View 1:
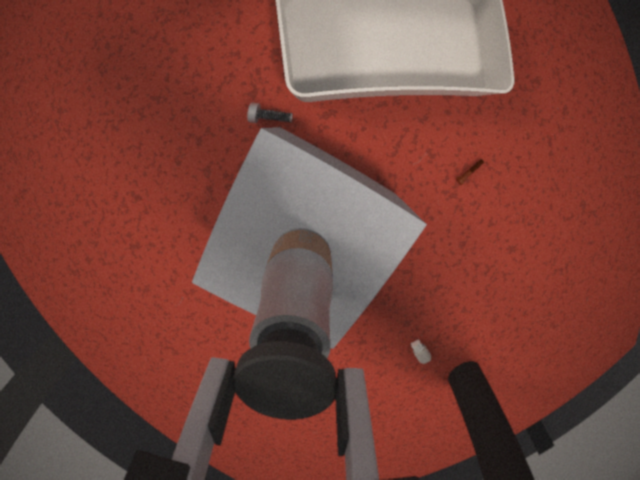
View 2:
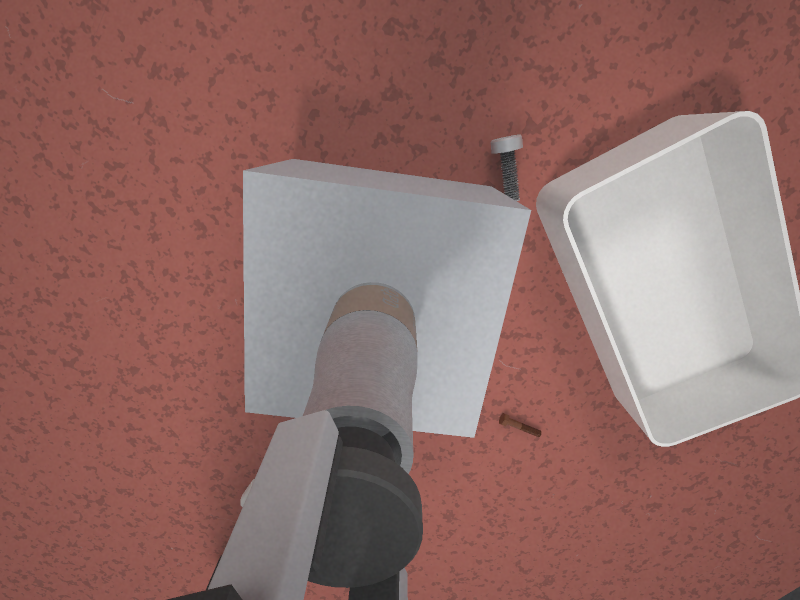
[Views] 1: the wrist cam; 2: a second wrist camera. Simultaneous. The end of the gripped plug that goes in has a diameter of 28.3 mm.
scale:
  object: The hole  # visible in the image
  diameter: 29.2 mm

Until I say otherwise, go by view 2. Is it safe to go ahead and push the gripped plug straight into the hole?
Yes. It's lined up and straight, so slide it straight in.
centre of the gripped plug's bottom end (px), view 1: (289, 350)
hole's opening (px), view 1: (289, 347)
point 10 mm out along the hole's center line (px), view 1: (287, 363)
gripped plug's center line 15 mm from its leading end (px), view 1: (286, 375)
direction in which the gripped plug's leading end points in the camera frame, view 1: [0.00, -0.38, 0.93]
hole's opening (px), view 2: (353, 455)
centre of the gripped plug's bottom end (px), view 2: (352, 460)
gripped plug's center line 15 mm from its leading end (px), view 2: (345, 502)
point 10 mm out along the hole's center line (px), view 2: (349, 482)
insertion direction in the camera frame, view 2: [0.00, -0.37, 0.93]
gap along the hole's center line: 2 mm
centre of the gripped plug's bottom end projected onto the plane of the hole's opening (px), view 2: (353, 455)
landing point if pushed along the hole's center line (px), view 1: (289, 347)
